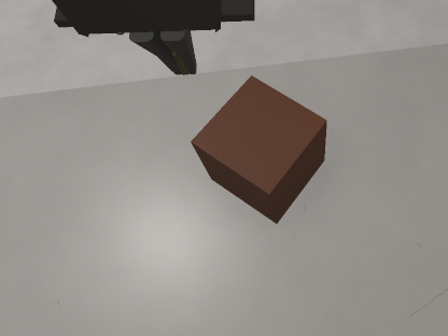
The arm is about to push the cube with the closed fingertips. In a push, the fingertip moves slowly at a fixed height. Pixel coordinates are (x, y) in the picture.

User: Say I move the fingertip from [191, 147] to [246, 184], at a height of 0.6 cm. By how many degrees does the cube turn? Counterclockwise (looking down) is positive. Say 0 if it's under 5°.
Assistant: 46
